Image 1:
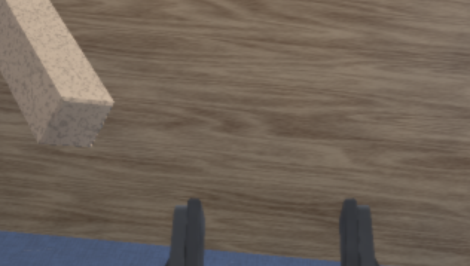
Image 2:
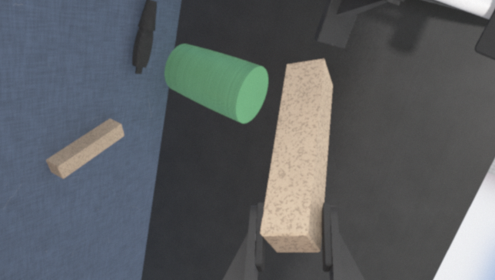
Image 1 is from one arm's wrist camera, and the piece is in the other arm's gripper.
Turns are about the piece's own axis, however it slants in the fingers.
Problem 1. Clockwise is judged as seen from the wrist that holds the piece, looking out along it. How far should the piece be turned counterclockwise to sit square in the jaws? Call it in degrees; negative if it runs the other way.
-17
